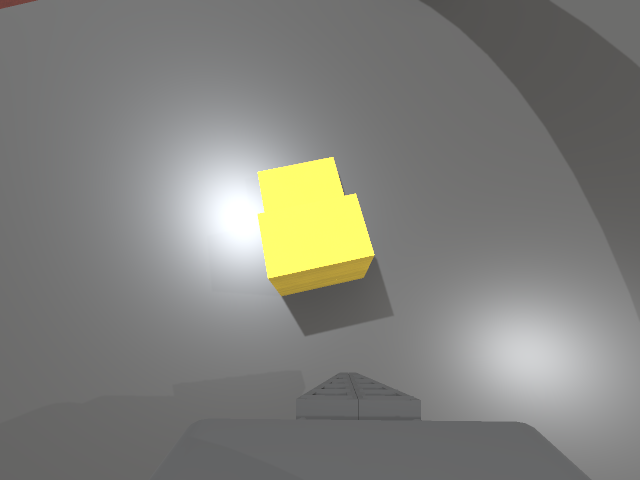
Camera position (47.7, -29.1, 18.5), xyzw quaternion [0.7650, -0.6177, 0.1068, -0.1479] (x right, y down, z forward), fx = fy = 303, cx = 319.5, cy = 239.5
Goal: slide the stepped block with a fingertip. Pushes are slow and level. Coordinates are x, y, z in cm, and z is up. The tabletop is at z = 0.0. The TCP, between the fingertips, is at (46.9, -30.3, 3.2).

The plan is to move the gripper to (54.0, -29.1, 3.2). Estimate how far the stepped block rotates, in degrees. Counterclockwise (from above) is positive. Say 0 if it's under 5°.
18
